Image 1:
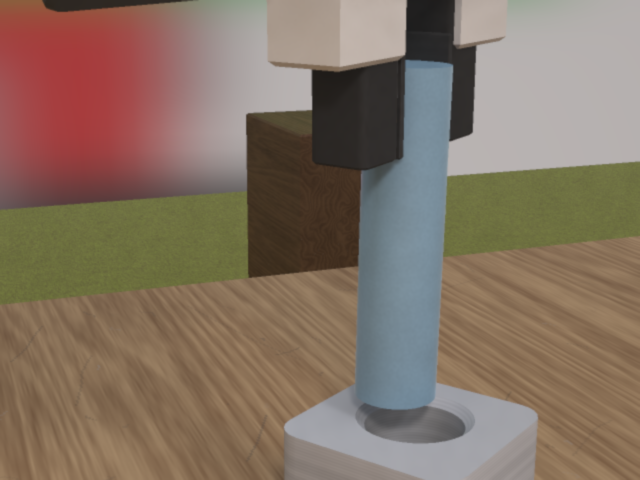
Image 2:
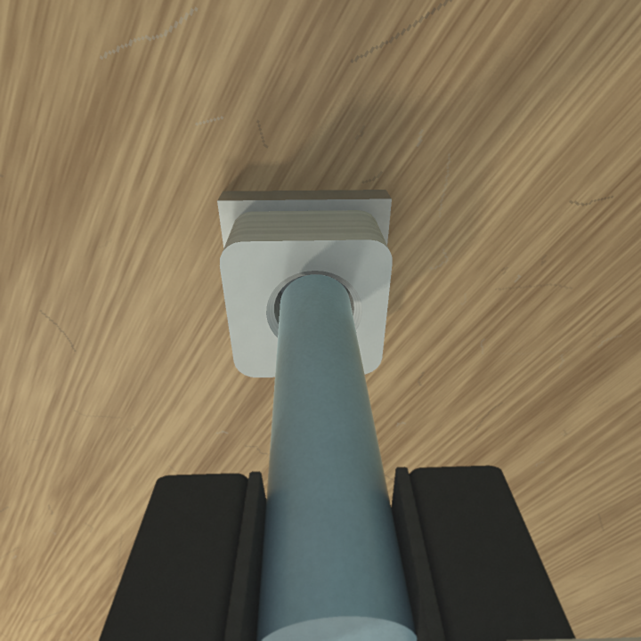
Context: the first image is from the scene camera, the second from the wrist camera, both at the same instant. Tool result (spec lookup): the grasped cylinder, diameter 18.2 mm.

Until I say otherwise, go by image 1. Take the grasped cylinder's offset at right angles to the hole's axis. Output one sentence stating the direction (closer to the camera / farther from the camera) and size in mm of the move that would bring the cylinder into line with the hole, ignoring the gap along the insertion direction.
Move it 2.9 mm closer to the camera.
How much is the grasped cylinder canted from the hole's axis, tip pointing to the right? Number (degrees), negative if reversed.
-1
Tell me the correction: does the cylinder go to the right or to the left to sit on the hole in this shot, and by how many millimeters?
To the right, 4.6 millimeters
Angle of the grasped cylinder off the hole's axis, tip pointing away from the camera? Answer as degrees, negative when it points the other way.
0
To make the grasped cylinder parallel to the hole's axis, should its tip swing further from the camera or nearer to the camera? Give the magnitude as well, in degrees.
0 degrees
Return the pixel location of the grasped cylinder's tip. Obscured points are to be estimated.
(394, 392)
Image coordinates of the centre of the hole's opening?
(414, 417)
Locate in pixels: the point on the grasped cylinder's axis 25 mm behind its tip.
(399, 286)
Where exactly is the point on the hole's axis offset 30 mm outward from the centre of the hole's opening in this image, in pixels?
(418, 288)
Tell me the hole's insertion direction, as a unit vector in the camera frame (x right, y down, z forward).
[0.00, 0.97, 0.25]
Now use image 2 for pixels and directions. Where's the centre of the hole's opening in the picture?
(314, 313)
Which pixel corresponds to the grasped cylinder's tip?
(315, 305)
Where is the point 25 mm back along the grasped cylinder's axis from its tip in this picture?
(319, 368)
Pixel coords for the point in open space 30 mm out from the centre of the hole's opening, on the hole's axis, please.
(318, 388)
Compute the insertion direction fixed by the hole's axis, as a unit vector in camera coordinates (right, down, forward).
[-0.04, -0.55, 0.84]
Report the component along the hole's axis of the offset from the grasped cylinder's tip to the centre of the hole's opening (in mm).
4.4
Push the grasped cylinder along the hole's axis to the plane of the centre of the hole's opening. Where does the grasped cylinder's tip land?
(314, 296)
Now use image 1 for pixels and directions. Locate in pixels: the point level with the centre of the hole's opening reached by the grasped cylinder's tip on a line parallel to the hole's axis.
(394, 410)
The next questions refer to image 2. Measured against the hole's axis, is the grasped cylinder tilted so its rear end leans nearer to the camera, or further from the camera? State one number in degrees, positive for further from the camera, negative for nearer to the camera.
1
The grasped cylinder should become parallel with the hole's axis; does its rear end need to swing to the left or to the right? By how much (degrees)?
0 degrees
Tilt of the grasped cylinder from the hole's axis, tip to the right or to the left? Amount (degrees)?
0 degrees
